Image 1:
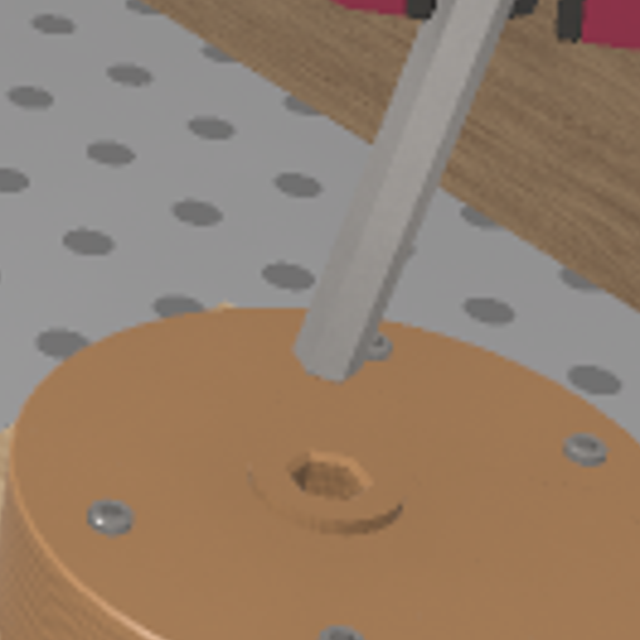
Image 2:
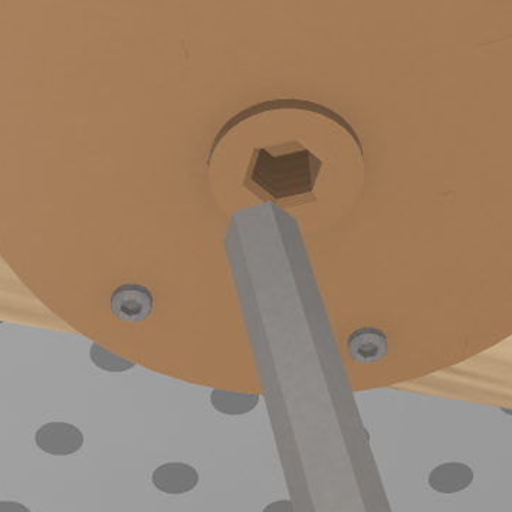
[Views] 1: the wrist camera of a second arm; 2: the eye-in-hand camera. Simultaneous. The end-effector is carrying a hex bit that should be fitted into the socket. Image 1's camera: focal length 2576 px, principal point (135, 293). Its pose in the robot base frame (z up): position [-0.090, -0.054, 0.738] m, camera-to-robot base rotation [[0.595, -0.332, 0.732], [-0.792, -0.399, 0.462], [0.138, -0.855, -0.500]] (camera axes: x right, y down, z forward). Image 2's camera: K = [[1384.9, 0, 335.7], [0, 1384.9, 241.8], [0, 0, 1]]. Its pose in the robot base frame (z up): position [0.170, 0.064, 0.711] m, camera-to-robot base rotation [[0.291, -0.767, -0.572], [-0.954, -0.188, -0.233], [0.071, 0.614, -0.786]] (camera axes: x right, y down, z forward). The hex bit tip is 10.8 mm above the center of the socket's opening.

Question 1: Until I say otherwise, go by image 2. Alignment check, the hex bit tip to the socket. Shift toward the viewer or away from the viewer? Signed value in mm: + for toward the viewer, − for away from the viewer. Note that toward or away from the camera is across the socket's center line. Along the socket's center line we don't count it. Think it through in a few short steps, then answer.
Image 2: leading end at (258, 227), socket at (286, 174)
Image 1: leading end at (325, 363), socket at (328, 475)
Let g be the gap along the axis, d the offset away from image 2's camera, and s the offset to the right in image 2
s ≈ -2.9 mm
In image 2 it looks 4.5 mm out along the axis: 0.58 g + 0.82 d + 0.02 s = 4.5
In image 1 it looks 10.4 mm out along the axis: 0.84 g - 0.54 d - 0.08 s = 10.4
Solving: g = 10.8 mm, d = -2.1 mm
Answer: -2.1

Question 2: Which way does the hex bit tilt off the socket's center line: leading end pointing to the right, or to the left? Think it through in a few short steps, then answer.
Leading end at (258, 227)
30 mm back along its center line: (333, 482)
If it were straight, that would be at (269, 477)
The difference has a component of 63.4 px to the right
At about 13.68 px/mm, that's 63.4 / 13.68 = 4.6 mm
Its rear end leans asin(4.6 / 30) = 9° that way, so its leading end points to the left
Answer: Left

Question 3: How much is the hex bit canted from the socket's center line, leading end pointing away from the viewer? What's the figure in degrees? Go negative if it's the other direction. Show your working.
If it were straight, the hex bit would be seen about 37° from end-on
It's seen about 41° from end-on
Its rear end leans 41 - 37 = 4° away from the viewer, so its leading end points toward the viewer
Answer: -4

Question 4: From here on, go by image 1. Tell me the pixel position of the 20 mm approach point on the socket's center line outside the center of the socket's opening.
(367, 298)

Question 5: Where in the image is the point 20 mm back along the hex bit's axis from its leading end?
(393, 195)

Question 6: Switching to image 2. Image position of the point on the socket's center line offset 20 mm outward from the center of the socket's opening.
(296, 309)

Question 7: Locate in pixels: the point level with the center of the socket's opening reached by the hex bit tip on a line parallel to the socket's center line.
(255, 159)

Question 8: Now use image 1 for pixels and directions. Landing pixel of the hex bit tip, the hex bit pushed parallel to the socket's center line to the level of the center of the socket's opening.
(305, 456)
